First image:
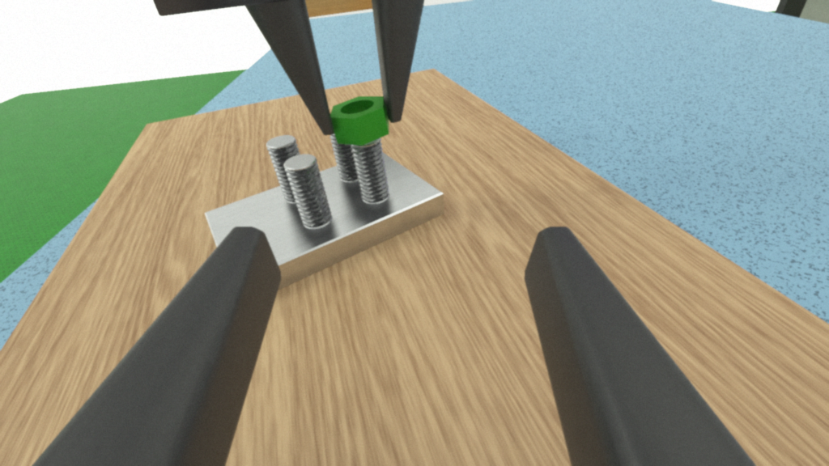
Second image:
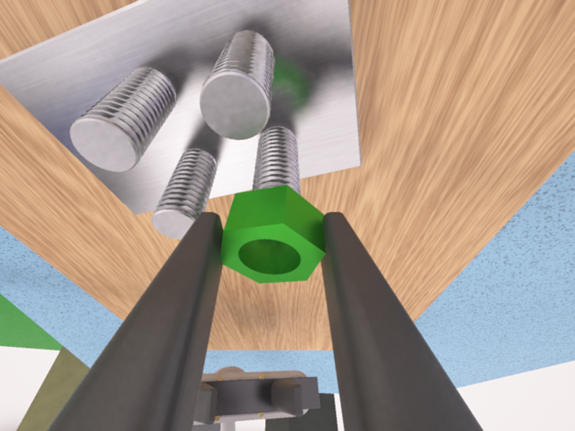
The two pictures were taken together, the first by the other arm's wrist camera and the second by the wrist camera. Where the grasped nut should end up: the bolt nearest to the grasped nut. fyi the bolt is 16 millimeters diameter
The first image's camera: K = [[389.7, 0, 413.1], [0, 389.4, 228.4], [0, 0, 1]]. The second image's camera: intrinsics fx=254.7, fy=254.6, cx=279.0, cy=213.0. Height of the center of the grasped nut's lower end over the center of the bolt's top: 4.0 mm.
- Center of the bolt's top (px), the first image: (365, 138)
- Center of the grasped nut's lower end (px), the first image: (364, 132)
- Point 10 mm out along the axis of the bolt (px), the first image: (361, 120)
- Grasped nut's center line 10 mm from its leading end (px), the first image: (359, 113)
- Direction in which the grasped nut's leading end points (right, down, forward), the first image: [0.17, 0.77, 0.61]
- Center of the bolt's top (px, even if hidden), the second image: (275, 206)
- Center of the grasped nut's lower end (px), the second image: (274, 220)
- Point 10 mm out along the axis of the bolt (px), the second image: (275, 231)
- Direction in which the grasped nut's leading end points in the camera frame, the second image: [0.09, -0.72, 0.68]
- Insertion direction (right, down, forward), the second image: [0.01, -0.73, 0.68]
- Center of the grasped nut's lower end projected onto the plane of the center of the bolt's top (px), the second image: (275, 210)
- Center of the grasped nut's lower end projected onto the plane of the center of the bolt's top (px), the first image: (365, 140)
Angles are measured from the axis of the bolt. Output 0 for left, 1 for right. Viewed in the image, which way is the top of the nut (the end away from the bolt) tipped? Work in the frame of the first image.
0
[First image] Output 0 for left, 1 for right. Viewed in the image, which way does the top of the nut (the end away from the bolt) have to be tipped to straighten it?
1
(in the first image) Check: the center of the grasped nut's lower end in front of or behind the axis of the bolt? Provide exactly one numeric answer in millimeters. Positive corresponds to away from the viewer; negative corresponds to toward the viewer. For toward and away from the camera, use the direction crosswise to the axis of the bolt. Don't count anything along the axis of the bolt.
-2
